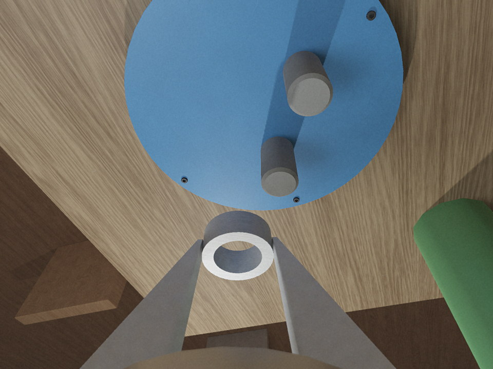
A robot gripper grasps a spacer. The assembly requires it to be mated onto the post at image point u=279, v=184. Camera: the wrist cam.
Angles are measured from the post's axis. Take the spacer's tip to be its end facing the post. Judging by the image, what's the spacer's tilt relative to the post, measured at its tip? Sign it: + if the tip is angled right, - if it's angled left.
-3°
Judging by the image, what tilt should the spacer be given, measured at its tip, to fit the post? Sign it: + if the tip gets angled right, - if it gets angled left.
3°
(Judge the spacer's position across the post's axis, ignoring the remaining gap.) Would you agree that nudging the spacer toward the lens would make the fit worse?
No
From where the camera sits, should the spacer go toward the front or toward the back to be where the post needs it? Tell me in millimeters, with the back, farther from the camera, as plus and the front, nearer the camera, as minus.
-2.3 mm
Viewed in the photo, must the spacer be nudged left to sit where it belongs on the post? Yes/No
No
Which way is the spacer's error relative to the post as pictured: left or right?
Left
